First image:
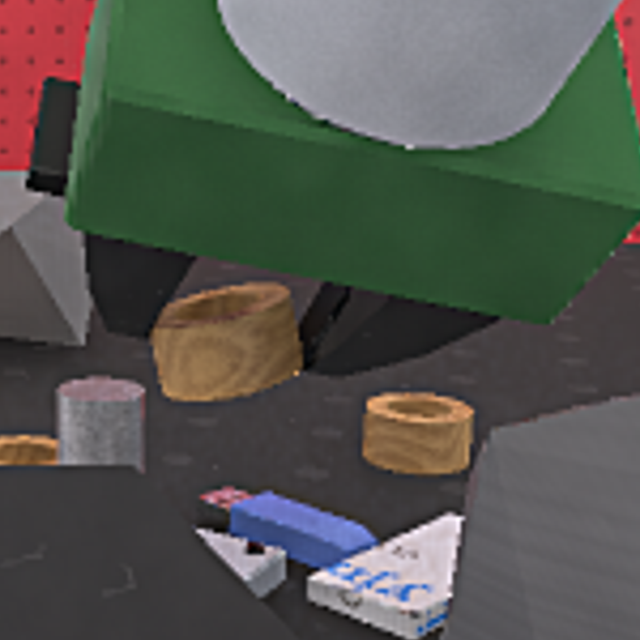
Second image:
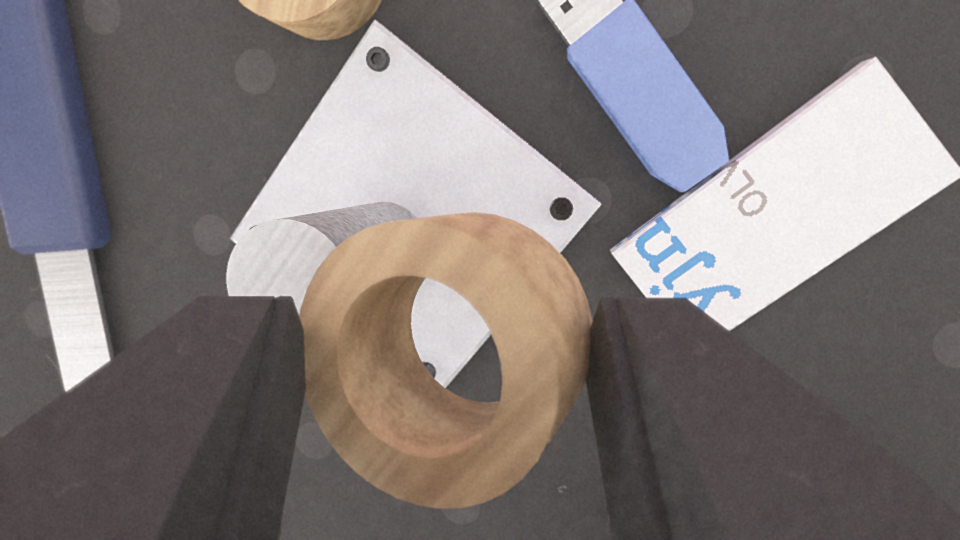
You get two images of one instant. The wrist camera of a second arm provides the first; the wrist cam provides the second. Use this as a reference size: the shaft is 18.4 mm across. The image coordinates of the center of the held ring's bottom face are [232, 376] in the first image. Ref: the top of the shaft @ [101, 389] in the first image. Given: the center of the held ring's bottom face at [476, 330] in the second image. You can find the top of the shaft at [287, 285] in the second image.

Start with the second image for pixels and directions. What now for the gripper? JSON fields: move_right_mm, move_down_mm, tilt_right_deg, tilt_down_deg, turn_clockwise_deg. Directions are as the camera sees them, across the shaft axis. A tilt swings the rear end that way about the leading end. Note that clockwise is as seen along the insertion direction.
{"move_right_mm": -27.0, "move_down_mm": -4.1, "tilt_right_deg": 14, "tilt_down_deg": 1, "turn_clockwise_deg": 0}
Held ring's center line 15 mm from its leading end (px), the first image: [217, 308]
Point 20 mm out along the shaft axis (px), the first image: [102, 297]
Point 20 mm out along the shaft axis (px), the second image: [191, 325]
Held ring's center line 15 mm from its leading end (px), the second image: [417, 366]
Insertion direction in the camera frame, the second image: [0.16, -0.18, 0.97]
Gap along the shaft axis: 4 mm
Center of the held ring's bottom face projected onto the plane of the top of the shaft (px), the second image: [481, 322]
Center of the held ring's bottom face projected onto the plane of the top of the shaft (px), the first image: [231, 393]
